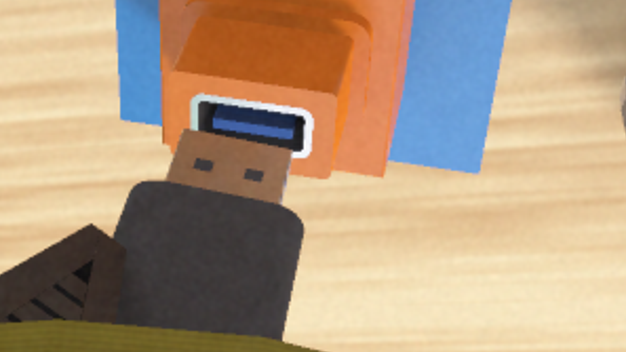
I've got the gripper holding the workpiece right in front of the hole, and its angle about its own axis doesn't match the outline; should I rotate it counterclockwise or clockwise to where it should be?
Rotate it 6° counterclockwise.

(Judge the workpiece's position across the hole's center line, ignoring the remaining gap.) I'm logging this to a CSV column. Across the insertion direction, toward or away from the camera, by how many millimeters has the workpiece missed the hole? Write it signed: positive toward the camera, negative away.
4.7

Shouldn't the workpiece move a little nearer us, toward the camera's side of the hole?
No

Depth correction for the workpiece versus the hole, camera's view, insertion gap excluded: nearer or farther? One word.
farther

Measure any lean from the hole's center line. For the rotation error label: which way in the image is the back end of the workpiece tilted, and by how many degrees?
Right, 3°
